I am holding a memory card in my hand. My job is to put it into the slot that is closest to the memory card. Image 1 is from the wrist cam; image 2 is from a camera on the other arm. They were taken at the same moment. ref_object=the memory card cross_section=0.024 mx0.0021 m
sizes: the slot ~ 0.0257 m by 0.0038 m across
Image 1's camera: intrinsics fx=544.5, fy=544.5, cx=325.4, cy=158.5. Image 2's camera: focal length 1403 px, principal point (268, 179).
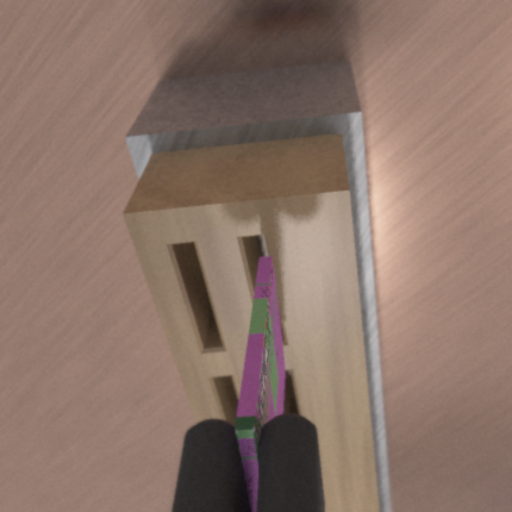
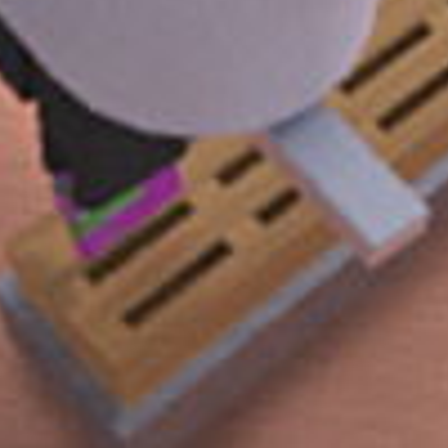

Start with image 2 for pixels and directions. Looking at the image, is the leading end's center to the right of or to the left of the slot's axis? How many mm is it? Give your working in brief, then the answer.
Leading end at (131, 223), slot at (138, 241)
Gap along the axis ≈ 4.9 mm
Pushed straight in, it lands at (132, 235)
Its miss has a component of 5.2 px left
Scale that way ≈ 5.09 px/mm
Offset = 5.2 / 5.09 = 1.0 mm
Answer: left, 1.0 mm

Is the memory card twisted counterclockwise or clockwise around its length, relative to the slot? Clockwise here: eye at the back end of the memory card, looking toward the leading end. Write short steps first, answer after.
Across its leading end, its midline runs from (81, 259) to (180, 187)
Matched to the slot, that would run from (82, 261) to (178, 185)
So it's rolled about 3° clockwise
Answer: clockwise

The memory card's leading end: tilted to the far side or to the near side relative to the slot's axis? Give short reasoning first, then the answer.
If it were straight, the memory card would be seen about 28° from end-on
It's seen about 25° from end-on
Its back end leans 28 - 25 = 3° to the near side, so its leading end points to the far side
Answer: far side

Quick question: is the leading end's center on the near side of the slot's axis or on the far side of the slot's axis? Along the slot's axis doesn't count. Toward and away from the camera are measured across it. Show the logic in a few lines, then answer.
Image 2: leading end at (131, 223), slot at (138, 241)
Image 1: leading end at (273, 314), slot at (264, 294)
Let g be the gap along the axis, d the offset away from image 2's camera, and s the offset to the right in image 2
s ≈ -1.0 mm
In image 2 it looks 3.6 mm out along the axis: 0.46 g + 0.89 d = 3.6
In image 1 it looks 3.1 mm out along the axis: 0.7 g + 0.25 d + 0.67 s = 3.1
Solving: g = 4.8 mm, d = 1.5 mm
Answer: far side
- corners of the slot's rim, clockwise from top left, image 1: (241, 239), (263, 236), (284, 343), (265, 345)
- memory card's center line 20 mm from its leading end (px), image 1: (264, 413)
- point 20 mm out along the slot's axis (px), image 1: (256, 392)
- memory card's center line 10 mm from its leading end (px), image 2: (124, 201)
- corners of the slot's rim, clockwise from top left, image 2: (80, 273), (182, 197), (194, 210), (93, 286)
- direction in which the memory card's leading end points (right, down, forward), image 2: [0.04, 0.44, 0.90]
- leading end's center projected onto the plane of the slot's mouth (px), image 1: (274, 293)

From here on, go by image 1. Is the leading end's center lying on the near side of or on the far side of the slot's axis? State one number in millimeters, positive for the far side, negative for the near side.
-0.4
